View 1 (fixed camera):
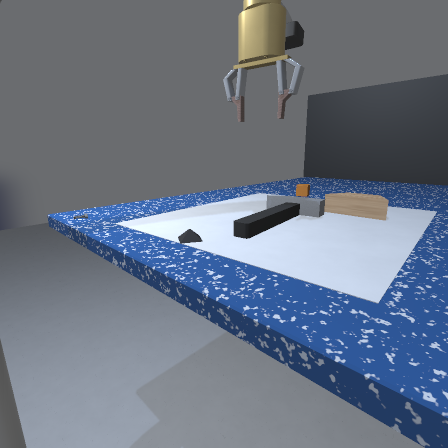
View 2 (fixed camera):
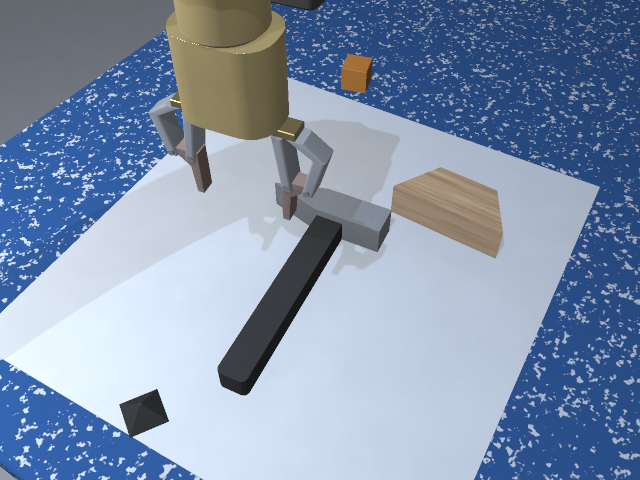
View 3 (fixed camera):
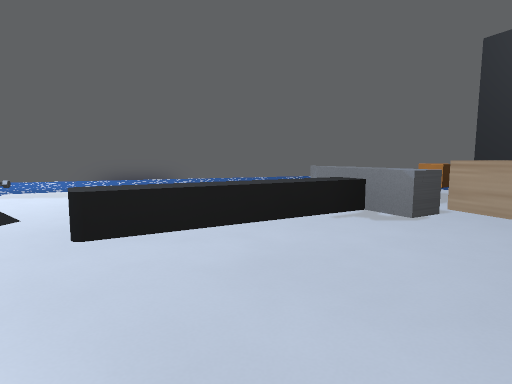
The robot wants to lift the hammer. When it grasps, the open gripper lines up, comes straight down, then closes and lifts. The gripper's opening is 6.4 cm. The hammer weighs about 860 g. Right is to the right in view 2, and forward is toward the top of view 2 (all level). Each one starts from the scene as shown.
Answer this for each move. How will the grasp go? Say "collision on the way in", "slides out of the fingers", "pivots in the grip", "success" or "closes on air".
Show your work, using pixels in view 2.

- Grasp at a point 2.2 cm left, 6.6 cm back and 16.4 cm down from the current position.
Open fingertips: (198, 376) and (265, 403)
Their height above the table: 1.1 cm
Way in: clear.
The fingers overlap it by 1.2 cm from their tips.
They meet a corner or a slope.
That's too steep for friction to hold.
Answer: slides out of the fingers

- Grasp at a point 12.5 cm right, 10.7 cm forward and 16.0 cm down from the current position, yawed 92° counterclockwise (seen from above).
Open fingertips: (381, 255) and (400, 210)
Their height above the table: 1.5 cm
Way in: a finger hits the trapezoidal wooden block at (409, 192).
Answer: collision on the way in
